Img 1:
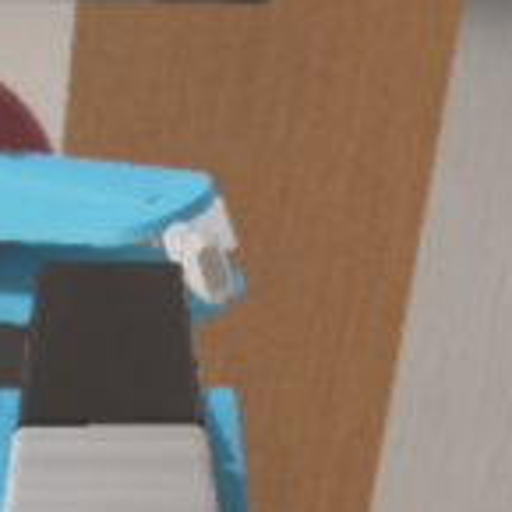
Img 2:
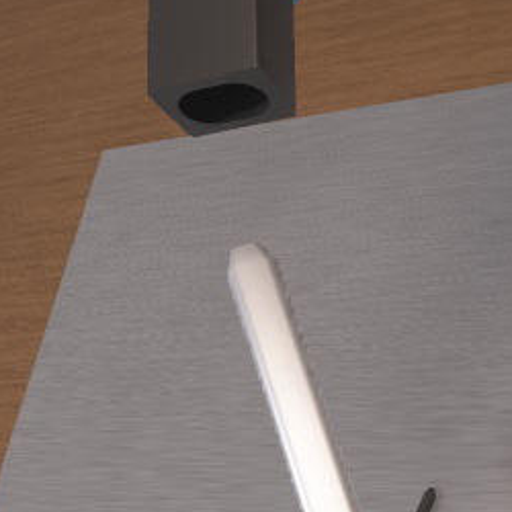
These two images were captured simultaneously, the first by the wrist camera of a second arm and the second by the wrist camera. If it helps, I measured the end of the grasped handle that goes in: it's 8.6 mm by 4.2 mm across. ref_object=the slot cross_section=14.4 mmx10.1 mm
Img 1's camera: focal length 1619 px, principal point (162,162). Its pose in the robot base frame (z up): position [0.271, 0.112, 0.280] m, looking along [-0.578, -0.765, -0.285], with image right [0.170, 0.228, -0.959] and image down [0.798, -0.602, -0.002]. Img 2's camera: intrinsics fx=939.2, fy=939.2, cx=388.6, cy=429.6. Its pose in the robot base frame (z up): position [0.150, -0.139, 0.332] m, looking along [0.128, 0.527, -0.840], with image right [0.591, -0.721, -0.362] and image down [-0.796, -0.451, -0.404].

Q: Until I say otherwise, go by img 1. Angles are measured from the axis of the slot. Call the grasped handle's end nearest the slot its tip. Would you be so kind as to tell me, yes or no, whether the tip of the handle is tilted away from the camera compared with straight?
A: No
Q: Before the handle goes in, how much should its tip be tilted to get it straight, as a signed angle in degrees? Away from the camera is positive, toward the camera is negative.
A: +16.8°
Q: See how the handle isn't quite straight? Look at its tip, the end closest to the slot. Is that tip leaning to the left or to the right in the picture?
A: Right
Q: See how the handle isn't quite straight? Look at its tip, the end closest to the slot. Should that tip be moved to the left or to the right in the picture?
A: Left
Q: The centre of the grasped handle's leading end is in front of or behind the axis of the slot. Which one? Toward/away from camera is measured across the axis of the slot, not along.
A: In front
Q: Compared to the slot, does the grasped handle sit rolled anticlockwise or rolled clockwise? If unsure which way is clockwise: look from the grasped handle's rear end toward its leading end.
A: Clockwise
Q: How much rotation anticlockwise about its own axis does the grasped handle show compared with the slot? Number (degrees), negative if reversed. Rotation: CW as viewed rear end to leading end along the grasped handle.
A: -17.9
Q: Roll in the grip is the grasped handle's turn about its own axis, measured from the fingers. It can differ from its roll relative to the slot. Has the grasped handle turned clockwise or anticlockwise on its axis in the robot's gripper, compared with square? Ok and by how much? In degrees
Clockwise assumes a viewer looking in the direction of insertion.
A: Anticlockwise, 0.9°
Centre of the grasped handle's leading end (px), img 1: (212,268)
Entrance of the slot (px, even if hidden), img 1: (110,352)
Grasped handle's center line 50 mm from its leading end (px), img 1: (186,252)
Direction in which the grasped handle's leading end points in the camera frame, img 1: [0.04, -0.02, -1.00]
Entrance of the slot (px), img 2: (223,104)
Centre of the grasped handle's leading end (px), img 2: (246,248)
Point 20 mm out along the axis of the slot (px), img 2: (225,225)
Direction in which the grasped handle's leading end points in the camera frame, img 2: [-0.32, -0.91, 0.28]
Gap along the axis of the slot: 19.1 mm
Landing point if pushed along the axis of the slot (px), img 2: (244,140)
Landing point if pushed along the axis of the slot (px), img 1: (224,333)
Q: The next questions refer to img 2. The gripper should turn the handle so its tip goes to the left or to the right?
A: So the tip goes to the right.
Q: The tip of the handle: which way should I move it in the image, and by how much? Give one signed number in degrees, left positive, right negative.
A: -15.0°
